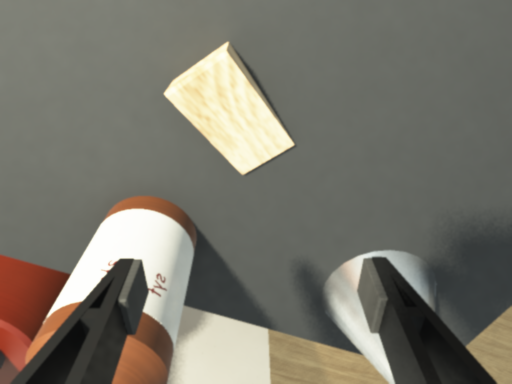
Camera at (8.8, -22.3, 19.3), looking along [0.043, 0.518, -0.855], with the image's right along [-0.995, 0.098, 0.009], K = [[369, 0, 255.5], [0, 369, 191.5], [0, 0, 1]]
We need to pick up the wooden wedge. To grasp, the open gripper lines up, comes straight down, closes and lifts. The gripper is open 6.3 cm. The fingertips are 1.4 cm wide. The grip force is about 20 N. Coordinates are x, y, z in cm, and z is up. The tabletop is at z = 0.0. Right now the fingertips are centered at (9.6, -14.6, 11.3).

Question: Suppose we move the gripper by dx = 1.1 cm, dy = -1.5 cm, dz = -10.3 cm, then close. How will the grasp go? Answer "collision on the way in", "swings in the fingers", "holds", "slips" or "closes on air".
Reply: slips

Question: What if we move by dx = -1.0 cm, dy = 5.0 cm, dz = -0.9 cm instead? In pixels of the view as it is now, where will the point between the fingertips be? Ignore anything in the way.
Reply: (293, 352)
